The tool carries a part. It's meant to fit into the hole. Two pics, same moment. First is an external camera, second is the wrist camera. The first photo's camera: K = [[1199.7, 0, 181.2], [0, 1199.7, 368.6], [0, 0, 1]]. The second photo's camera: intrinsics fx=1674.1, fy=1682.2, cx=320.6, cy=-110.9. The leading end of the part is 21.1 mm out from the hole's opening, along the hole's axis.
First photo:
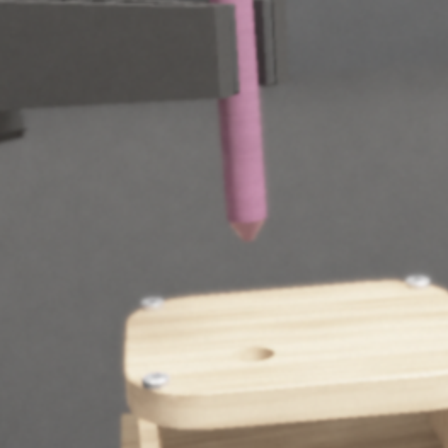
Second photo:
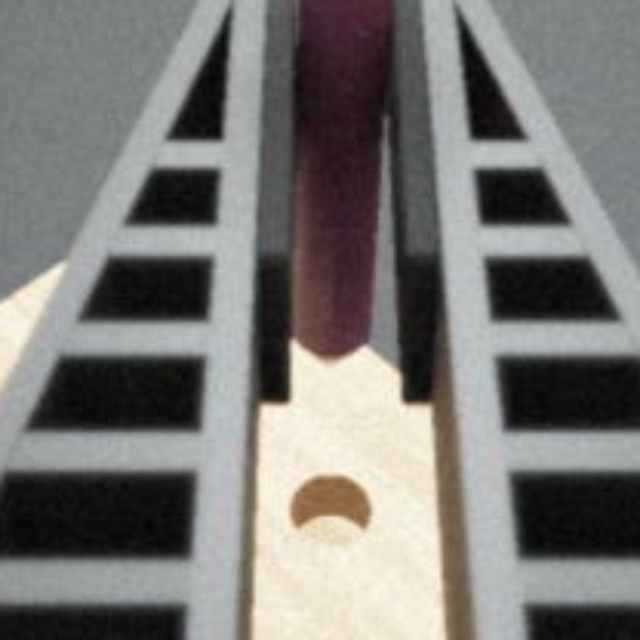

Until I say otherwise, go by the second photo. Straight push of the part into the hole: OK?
Yes. It's lined up and straight, so slide it straight in.
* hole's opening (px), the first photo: (253, 354)
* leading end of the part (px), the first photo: (248, 239)
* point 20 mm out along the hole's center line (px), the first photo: (247, 246)
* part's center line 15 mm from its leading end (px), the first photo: (241, 154)
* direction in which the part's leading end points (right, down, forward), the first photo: [0.09, 0.92, 0.38]
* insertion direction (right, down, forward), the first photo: [0.07, 0.93, 0.36]
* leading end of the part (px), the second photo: (329, 358)
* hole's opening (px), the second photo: (330, 509)
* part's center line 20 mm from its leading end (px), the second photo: (337, 190)
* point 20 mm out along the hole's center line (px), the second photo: (331, 367)
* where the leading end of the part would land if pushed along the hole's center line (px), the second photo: (328, 509)
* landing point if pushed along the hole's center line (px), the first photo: (254, 354)
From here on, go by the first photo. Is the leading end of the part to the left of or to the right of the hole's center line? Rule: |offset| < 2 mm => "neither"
neither
